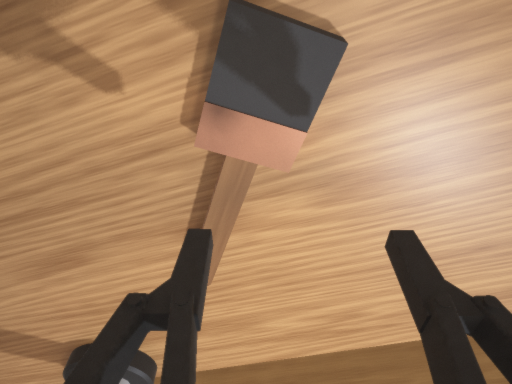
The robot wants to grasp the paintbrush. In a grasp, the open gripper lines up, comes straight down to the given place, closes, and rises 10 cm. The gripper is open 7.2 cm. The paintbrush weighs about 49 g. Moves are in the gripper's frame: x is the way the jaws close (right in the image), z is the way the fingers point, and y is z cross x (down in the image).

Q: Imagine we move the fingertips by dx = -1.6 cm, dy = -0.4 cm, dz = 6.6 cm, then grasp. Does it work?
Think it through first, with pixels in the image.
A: Open fingertips: [196, 147] and [324, 148]
Their height above the table: 0.3 cm
Way in: clear.
The fingers overlap it by 1.0 cm from their tips.
Width at the pads: 4.0 cm
Once gripped, the pads press on it about 20° from head-on.
Weight: about 49 g
Center of mass: [242, 154], 0.5 cm horizontally from the middle of where it's gripped
The pads can hold that.
Answer: Yes

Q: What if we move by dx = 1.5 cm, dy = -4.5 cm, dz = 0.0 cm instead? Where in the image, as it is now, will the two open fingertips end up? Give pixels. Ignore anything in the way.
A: [245, 142] and [464, 143]

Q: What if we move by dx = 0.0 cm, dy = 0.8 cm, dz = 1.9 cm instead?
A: [218, 220] and [371, 221]

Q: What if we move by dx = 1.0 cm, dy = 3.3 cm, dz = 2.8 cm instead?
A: [241, 243] and [375, 244]
